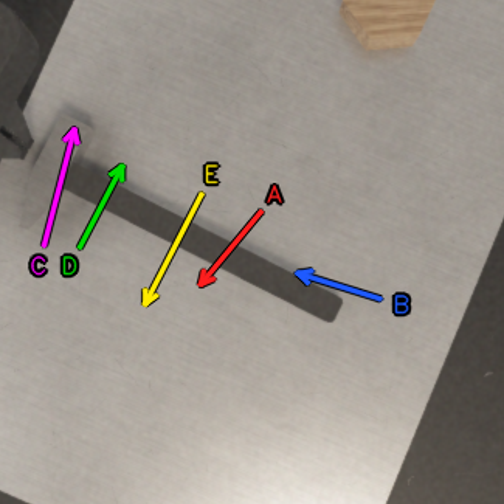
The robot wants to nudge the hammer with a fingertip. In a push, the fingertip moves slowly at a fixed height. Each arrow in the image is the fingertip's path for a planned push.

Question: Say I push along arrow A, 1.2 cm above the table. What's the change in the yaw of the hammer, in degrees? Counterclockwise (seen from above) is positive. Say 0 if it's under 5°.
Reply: -20
